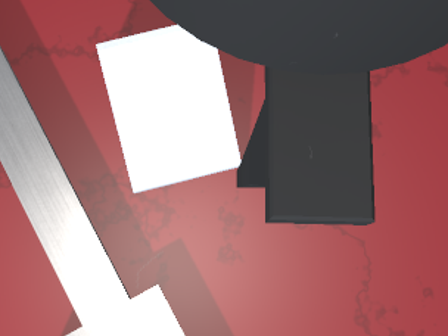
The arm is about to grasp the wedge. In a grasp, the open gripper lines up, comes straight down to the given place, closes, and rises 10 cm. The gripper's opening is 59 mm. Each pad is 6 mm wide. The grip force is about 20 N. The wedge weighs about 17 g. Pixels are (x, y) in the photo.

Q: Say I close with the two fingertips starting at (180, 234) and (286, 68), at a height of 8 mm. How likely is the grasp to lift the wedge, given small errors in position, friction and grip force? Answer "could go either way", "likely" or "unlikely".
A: unlikely
